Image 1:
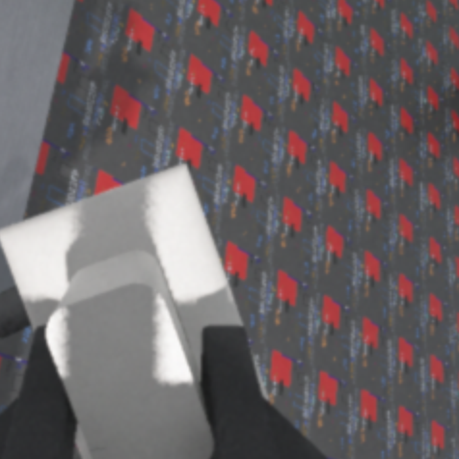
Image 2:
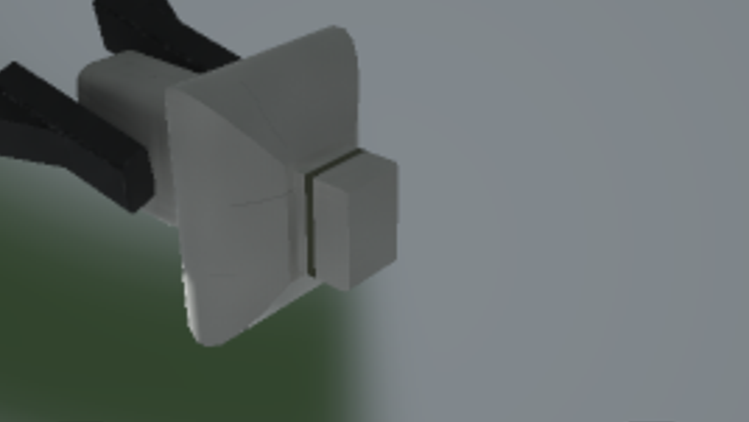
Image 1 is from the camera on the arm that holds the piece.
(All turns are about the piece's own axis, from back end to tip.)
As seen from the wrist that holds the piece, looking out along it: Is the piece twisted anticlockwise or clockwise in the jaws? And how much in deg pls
Anticlockwise, 20°

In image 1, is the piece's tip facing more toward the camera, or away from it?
Away
